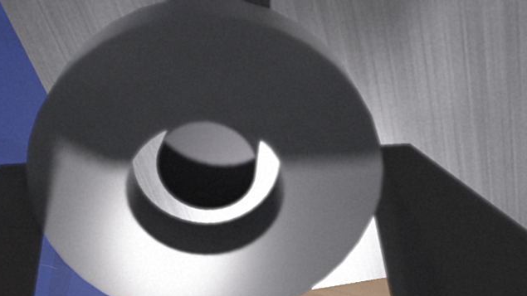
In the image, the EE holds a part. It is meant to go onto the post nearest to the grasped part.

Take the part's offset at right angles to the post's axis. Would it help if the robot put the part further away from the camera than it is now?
Yes
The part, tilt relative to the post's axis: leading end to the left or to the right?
left
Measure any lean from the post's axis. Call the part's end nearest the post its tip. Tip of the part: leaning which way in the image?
Left
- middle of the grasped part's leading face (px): [205, 163]
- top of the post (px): [206, 168]
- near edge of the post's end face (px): [218, 124]
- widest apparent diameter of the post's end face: 102 px
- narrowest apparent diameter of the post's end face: 87 px
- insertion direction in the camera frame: [0.12, -0.56, 0.82]
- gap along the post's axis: 3.3 mm
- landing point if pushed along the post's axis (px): [208, 153]
